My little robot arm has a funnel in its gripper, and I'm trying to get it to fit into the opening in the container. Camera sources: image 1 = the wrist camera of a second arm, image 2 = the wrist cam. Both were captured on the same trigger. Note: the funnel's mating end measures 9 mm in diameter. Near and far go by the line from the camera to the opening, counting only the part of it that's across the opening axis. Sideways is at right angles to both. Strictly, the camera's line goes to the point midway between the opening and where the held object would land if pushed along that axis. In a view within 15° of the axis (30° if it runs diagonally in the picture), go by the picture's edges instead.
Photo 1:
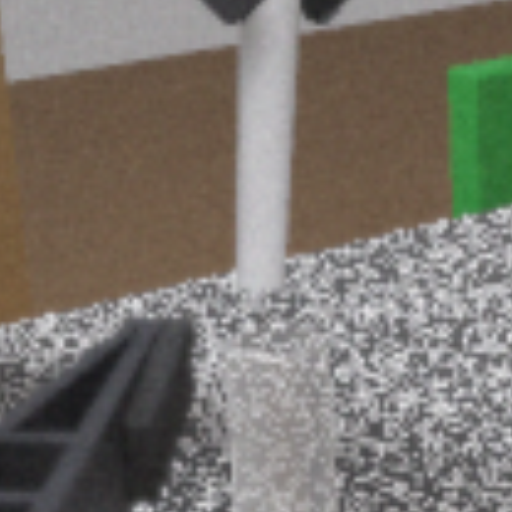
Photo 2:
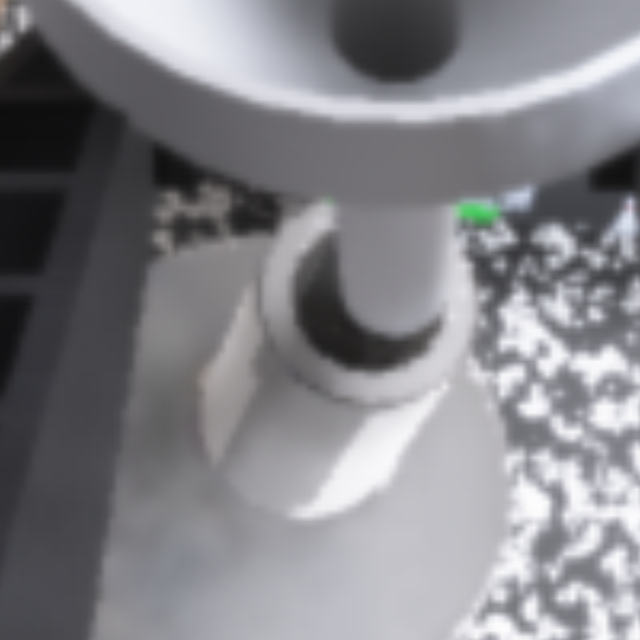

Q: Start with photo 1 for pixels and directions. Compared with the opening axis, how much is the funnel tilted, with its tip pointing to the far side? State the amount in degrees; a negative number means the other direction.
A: -9

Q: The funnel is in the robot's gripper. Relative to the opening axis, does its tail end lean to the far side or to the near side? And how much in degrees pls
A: far side, 9 deg

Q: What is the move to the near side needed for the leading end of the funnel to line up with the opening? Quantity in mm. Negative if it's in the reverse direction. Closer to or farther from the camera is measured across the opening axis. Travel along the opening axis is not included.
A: 0.7

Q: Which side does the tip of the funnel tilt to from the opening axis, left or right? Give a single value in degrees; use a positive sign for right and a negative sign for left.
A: -6
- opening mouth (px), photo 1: (275, 341)
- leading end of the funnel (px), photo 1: (260, 287)
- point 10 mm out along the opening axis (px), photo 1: (270, 277)
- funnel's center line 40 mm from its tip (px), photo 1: (269, 14)
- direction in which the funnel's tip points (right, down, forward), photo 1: [-0.05, 0.98, 0.19]
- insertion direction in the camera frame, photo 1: [0.04, 0.94, 0.35]
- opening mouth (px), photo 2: (368, 296)
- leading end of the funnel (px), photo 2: (395, 284)
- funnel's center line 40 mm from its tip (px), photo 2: (396, 44)
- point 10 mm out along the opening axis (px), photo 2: (395, 250)
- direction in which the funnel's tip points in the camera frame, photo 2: [0.02, 0.42, 0.91]
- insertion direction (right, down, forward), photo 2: [-0.16, 0.40, 0.90]
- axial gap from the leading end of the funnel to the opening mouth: 8.4 mm
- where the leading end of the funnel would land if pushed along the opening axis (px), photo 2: (373, 321)
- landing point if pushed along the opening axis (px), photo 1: (263, 340)
